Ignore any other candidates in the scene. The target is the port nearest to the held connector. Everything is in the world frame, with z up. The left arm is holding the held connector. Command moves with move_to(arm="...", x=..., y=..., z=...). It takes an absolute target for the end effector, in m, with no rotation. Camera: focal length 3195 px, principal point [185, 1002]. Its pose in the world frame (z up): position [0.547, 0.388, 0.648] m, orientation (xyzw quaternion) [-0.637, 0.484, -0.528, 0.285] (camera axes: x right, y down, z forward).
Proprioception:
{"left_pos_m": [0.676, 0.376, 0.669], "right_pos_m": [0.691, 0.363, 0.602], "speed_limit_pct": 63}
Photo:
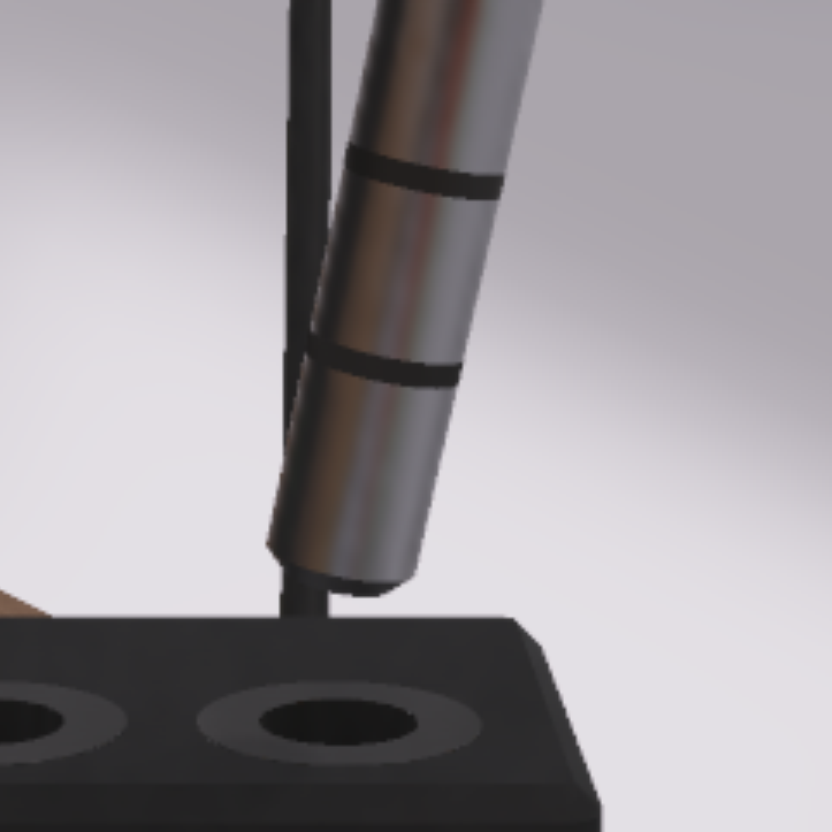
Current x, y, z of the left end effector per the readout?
[0.676, 0.376, 0.669]
